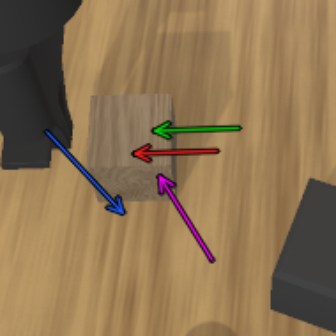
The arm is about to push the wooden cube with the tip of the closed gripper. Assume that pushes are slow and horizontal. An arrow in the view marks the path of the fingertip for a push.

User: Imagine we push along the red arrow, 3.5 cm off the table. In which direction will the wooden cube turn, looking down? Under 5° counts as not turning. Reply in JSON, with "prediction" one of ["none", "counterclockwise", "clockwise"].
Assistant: {"prediction": "clockwise"}
